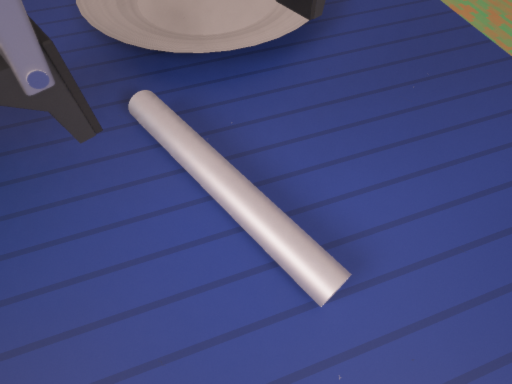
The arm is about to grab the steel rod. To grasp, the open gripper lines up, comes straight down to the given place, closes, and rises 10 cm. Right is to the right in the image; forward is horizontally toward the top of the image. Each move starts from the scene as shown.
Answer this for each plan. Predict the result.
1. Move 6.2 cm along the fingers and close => The fingers miss it, and close on air.
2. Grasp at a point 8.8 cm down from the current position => It's held firmly, and lifts cleanly.
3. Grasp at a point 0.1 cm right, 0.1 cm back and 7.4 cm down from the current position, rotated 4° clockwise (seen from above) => It slips out of the fingers as they lift.
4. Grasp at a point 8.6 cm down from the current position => It's held firmly, and lifts cleanly.
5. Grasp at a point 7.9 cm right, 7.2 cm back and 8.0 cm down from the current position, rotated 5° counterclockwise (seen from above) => The fingers miss it, and close on air.
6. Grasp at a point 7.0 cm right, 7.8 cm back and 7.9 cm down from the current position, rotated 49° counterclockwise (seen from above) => A finger catches its edge, and pushes it aside.
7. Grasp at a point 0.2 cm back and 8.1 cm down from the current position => It's held firmly, and lifts cleanly.
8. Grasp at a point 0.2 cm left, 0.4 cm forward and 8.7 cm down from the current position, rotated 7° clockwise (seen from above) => It's held firmly, and lifts cleanly.
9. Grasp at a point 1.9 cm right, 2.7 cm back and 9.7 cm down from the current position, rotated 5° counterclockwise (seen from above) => A finger hits the table on the way in.
